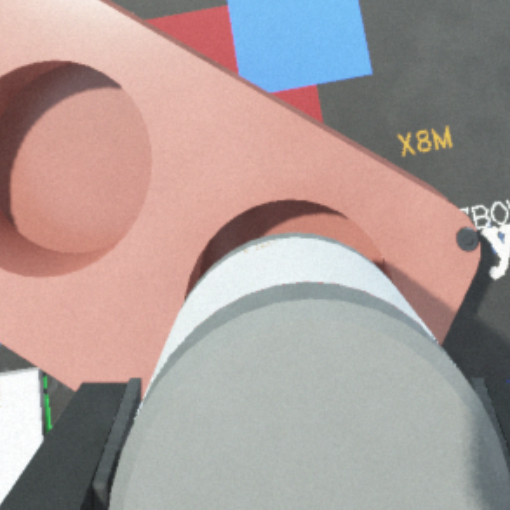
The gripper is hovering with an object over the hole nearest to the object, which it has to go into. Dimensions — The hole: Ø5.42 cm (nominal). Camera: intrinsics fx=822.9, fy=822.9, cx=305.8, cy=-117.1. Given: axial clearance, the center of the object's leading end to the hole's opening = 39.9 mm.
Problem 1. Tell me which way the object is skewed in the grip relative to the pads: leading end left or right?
left

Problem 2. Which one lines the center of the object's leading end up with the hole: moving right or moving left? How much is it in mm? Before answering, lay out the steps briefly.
Leading end at [293, 367], hole at [290, 313]
Gap along the axis ≈ 39.9 mm
Pushed straight in, it lands at [295, 313]
Its miss has a component of 5.1 px right
Scale that way ≈ 3.97 px/mm
Offset = 5.1 / 3.97 = 1.3 mm
Final answer: 1.3 mm left

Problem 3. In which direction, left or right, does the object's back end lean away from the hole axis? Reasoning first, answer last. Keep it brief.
Leading end at [293, 367]
50 mm back along its center line: [306, 468]
If it were straight, that would be at [287, 483]
The difference has a component of 18.4 px right
At about 6.85 px/mm, that's 18.4 / 6.85 = 2.7 mm
Its back end leans asin(2.7 / 50) = 3° that way, so its leading end points left
Final answer: right

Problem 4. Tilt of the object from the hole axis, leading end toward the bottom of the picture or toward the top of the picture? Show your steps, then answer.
Leading end at [293, 367]
50 mm back along its center line: [306, 468]
If it were straight, that would be at [287, 483]
The difference has a component of 15.3 px toward the top of the picture
At about 7.8 px/mm, that's 15.3 / 7.8 = 2.0 mm
Its back end leans asin(2.0 / 50) = 2° that way, so its leading end points toward the bottom of the picture
Final answer: down

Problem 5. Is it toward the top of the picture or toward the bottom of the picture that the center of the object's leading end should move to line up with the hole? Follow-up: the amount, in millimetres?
0.0 mm

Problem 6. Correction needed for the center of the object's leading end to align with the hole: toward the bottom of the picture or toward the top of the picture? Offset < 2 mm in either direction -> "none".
none

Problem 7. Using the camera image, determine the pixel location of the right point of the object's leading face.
[408, 365]

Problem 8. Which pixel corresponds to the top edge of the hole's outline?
[291, 199]
